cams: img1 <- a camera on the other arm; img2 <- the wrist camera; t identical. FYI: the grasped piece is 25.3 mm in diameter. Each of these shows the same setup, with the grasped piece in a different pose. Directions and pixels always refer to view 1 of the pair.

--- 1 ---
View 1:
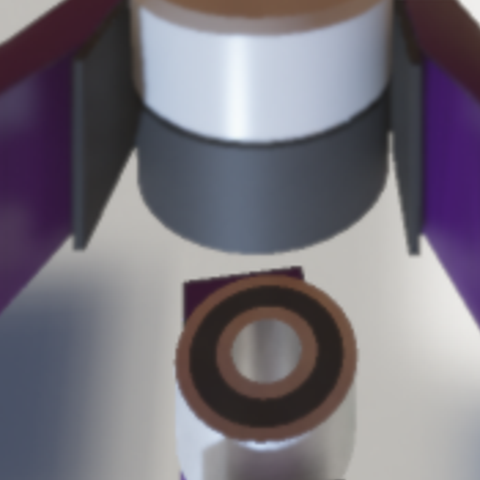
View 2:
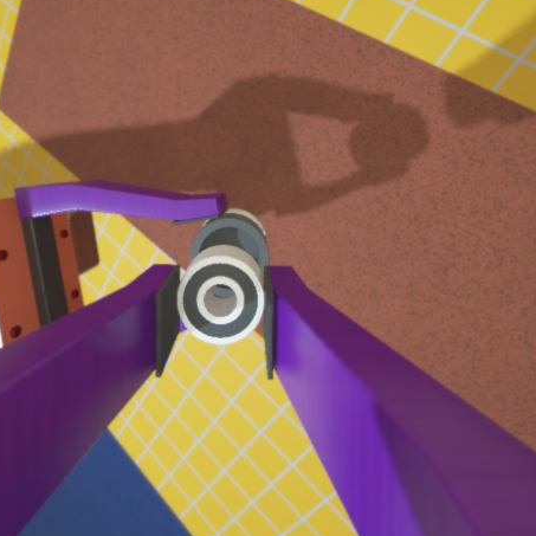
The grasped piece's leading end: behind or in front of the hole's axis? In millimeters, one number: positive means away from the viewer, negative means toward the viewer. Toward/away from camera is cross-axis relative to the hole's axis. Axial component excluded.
0.0

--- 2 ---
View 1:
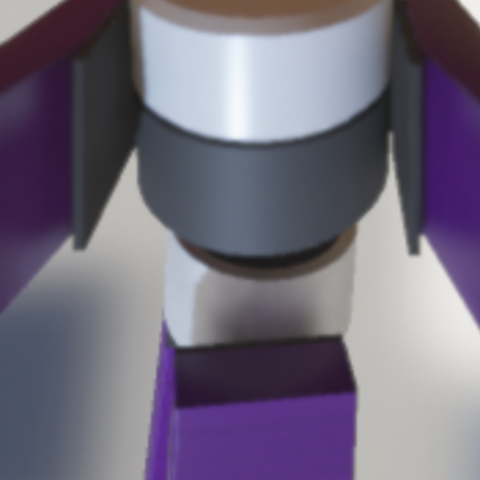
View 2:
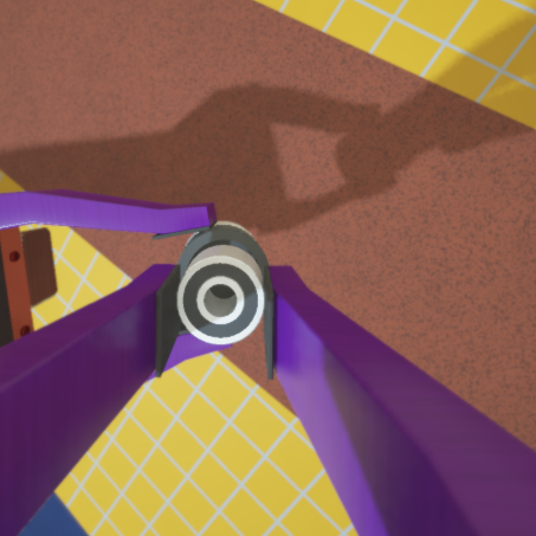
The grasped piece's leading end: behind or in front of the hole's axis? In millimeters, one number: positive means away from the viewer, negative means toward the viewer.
0.0

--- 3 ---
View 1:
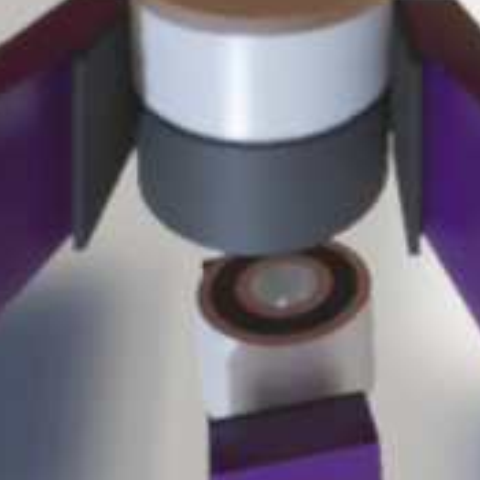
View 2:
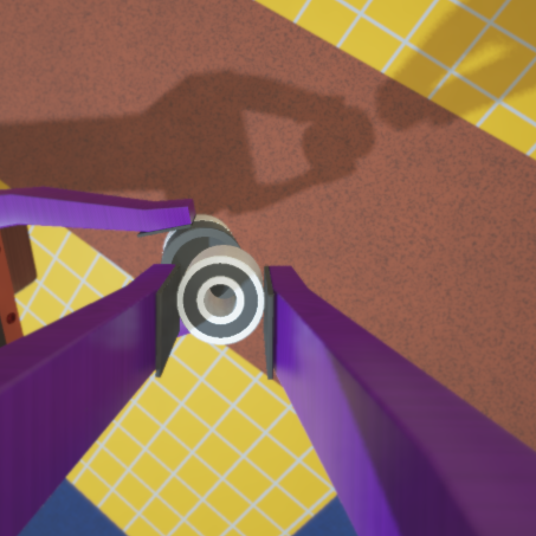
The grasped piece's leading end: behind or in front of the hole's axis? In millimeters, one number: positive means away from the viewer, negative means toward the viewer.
5.0

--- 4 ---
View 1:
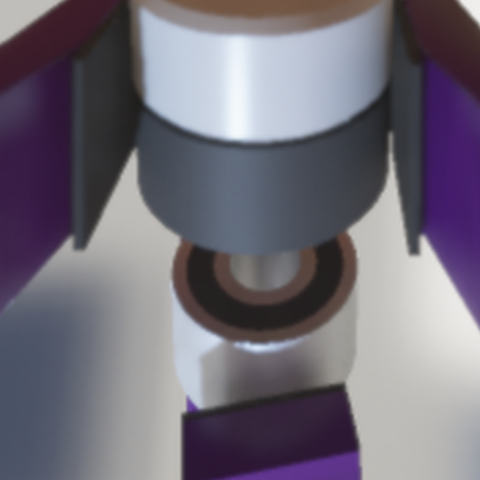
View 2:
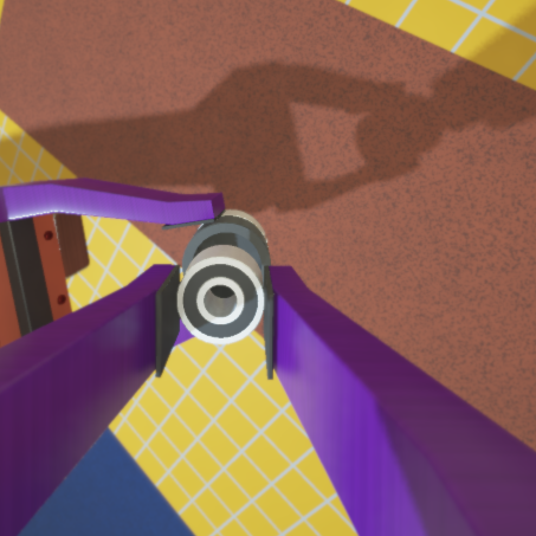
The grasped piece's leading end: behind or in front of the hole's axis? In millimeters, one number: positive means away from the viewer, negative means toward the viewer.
0.2

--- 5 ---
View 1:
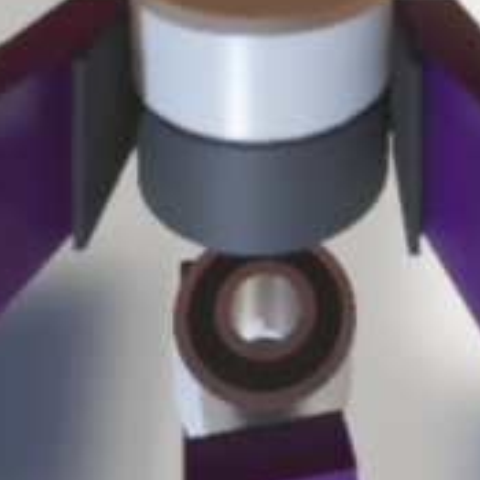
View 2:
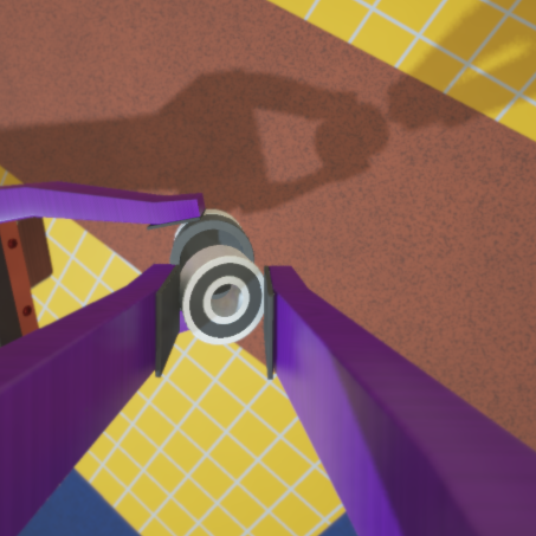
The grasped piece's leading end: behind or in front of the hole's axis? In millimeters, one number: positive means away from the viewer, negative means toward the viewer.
0.2
